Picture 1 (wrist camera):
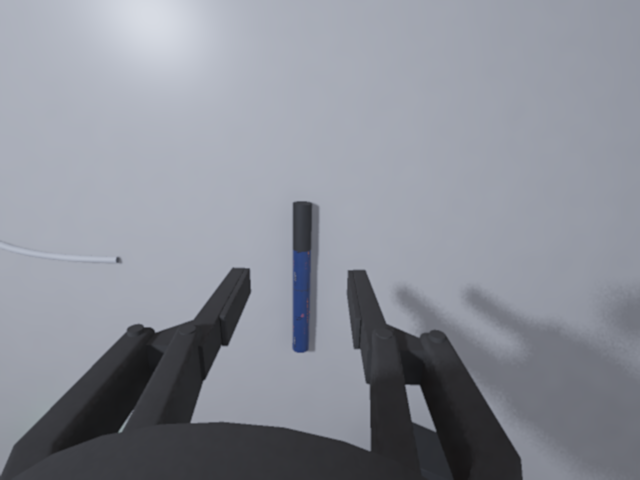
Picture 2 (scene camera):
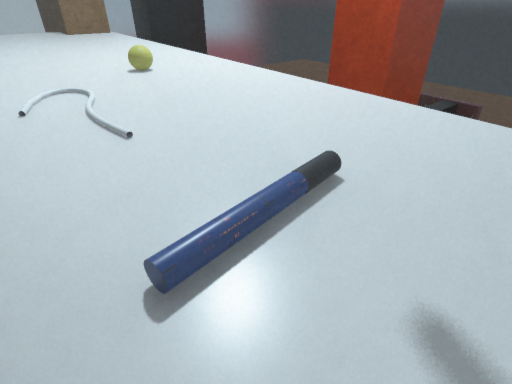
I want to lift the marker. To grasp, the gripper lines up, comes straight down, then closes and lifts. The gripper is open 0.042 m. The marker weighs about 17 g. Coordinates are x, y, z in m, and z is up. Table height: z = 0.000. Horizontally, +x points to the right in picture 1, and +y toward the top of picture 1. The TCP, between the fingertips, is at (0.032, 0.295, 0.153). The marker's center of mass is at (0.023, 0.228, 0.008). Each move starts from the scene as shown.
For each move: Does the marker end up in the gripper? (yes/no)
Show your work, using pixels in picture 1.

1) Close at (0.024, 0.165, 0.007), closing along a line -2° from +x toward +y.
Open fingertips: (281, 339) and (325, 341)
Their height above the table: 0.007 m
Way in: clear.
The fingers overlap it by 0.009 m from their tips.
Width at the pads: 0.015 m
Once gripped, the pads press on it head-on.
Weight: about 17 g
Center of mass: (301, 280), 0.063 m horizontally from the middle of where it's gripped
The pads can hold that.
Answer: yes

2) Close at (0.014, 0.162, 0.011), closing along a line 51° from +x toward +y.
Open fingertips: (279, 360) and (307, 331)
Their height above the table: 0.011 m
Way in: a finger hits the marker at (302, 330).
Answer: no

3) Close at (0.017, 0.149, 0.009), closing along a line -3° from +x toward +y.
Open fingertips: (274, 355) and (318, 357)
Their height above the table: 0.009 m
Way in: clear.
Between the pads: nothing. They close 0.003 m to the side of it.
Answer: no

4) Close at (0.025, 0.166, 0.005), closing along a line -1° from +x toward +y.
Open fingertips: (282, 338) and (326, 339)
Their height above the table: 0.005 m
Way in: clear.
The fingers overlap it by 0.011 m from their tips.
Width at the pads: 0.015 m
Once gripped, the pads press on it head-on.
Weight: about 17 g
Center of mass: (301, 280), 0.062 m horizontally from the middle of where it's gripped
The pads can hold that.
Answer: yes

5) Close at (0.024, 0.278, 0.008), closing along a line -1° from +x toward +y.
Open fingertips: (277, 225) and (327, 226)
Their height above the table: 0.008 m
Way in: clear.
The fingers overlap it by 0.008 m from their tips.
Width at the pads: 0.015 m
Once gripped, the pads press on it about 5° from head-on.
Weight: about 17 g
Center of mass: (301, 280), 0.050 m horizontally from the middle of where it's gripped
The pads can hold that.
Answer: yes

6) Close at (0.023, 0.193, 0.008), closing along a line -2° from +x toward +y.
Open fingertips: (279, 314) and (325, 315)
Their height above the table: 0.008 m
Way in: clear.
The fingers overlap it by 0.008 m from their tips.
Width at the pads: 0.015 m
Once gripped, the pads press on it about 5° from head-on.
Weight: about 17 g
Center of mass: (301, 280), 0.035 m horizontally from the middle of where it's gripped
The pads can hold that.
Answer: yes

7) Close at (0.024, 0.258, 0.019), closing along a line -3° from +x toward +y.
Open fingertips: (276, 250) and (326, 253)
Their height above the table: 0.019 m
Way in: clear.
Between the pads: nothing. They close 0.003 m short of it.
Answer: no

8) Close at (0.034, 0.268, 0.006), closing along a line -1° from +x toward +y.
Open fingertips: (289, 236) and (338, 237)
Their height above the table: 0.006 m
Way in: clear.
The fingers overlap it by 0.010 m from their tips.
Width at the pads: 0.016 m
Once gripped, the pads press on it head-on.
Weight: about 17 g
Center of mass: (301, 280), 0.040 m horizontally from the middle of where it's gripped
The pads can hold that.
Answer: yes
